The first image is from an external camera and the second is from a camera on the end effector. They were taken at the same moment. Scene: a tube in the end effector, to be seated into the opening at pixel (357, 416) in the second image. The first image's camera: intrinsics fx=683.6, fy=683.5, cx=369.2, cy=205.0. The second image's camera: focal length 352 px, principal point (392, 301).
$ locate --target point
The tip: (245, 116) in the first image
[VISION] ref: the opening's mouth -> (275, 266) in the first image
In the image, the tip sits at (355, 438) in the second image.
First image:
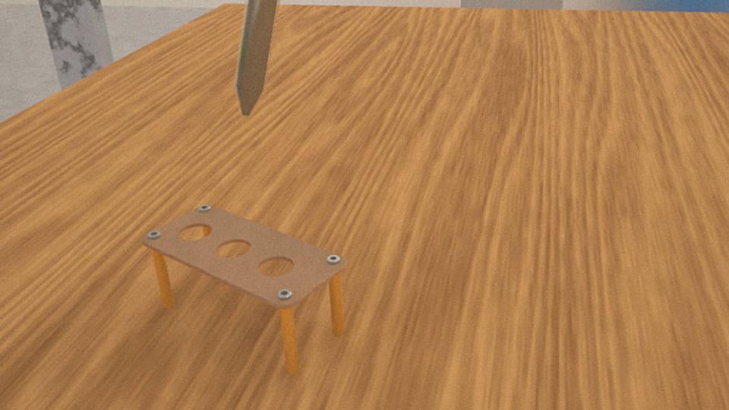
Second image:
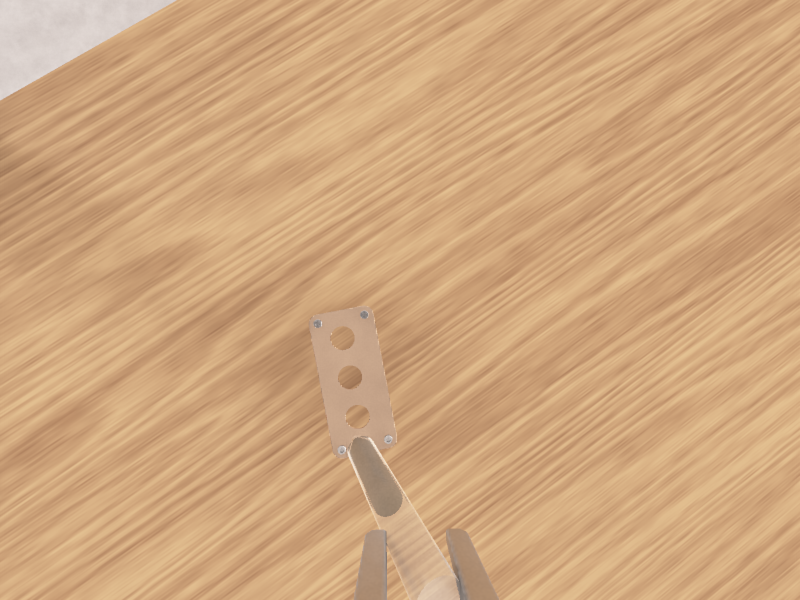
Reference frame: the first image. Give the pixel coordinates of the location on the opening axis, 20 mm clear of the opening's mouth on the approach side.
(270, 221)
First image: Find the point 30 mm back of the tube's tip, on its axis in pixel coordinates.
(258, 33)
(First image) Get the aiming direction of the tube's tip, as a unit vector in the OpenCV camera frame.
[-0.21, 0.90, 0.38]
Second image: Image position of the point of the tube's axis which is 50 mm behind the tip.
(394, 514)
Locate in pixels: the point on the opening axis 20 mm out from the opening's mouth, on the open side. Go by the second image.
(357, 428)
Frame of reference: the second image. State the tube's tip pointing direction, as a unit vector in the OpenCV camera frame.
[-0.32, -0.07, 0.94]
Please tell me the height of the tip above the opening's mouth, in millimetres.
59.5 mm
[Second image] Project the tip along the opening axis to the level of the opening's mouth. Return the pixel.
(358, 402)
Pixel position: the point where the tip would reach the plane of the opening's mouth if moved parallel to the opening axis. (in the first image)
(263, 257)
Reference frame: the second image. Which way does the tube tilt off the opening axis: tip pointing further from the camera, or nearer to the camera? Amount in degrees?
Nearer, 5°
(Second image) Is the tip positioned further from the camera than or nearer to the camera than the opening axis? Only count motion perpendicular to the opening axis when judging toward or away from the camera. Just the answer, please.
Nearer
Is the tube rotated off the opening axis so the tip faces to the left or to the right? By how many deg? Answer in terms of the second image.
Left, 15°
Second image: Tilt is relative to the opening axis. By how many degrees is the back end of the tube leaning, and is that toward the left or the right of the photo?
15°, toward the right.
